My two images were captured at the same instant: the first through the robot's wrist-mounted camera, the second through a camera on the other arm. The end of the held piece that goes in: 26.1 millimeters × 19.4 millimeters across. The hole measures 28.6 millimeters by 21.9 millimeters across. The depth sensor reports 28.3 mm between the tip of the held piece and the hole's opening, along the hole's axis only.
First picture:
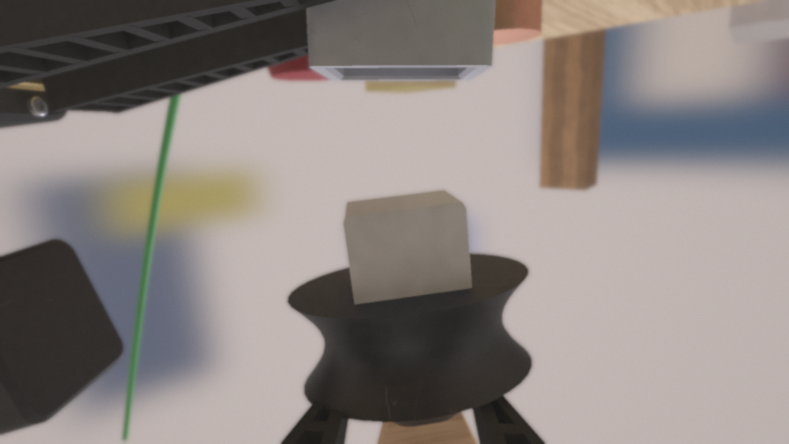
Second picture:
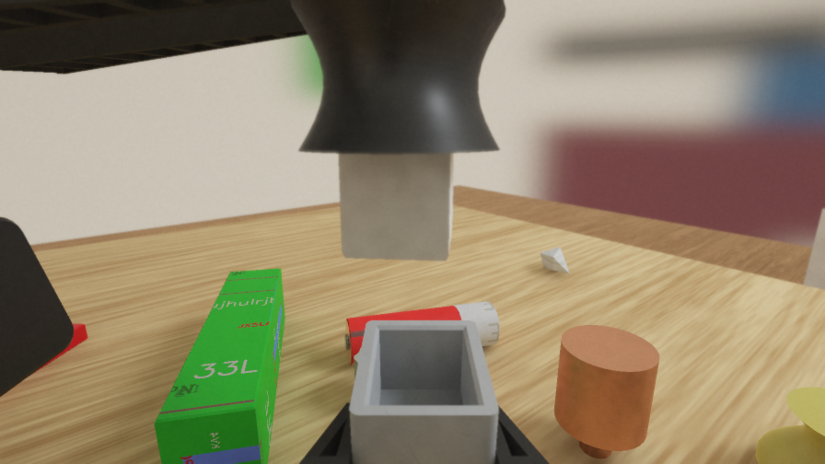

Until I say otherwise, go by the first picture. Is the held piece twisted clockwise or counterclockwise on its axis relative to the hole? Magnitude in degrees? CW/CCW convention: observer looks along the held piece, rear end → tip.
6 deg clockwise
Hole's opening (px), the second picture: [422, 359]
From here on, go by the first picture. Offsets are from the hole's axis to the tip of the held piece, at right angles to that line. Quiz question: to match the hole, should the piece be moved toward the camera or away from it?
Away from it
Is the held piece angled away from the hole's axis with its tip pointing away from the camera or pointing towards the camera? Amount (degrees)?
0 deg
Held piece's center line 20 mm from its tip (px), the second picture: [403, 146]
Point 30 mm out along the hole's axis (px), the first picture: [400, 205]
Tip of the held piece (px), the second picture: [404, 243]
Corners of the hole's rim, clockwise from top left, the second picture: [379, 327], [463, 327], [479, 402], [368, 402]
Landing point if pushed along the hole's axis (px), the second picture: [404, 359]
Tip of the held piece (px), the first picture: [399, 201]
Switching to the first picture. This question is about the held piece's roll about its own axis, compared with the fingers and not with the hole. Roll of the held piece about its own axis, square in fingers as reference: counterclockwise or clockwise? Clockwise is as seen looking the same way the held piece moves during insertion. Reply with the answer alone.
Clockwise
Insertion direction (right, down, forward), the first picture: [0.00, -0.97, -0.23]
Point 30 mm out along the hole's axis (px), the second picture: [423, 235]
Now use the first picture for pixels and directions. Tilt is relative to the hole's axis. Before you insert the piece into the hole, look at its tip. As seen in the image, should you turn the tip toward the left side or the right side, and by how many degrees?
The right side, 6 degrees
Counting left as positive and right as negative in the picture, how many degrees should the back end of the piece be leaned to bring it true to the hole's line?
6°
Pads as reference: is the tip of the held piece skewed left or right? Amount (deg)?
6 deg left
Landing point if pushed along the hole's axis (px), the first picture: [400, 72]
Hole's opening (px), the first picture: [400, 74]
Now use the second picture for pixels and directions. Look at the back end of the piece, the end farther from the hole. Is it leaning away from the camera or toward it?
Away
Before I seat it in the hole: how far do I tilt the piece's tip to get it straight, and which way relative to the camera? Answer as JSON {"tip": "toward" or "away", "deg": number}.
{"tip": "away", "deg": 6}
